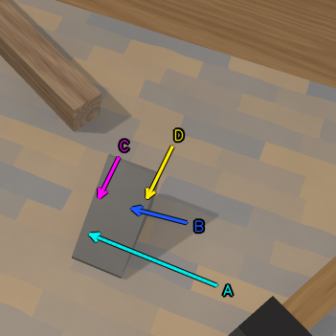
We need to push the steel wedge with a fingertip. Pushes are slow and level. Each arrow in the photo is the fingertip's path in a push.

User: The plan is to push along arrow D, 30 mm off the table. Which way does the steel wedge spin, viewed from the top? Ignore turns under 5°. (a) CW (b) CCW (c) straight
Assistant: a
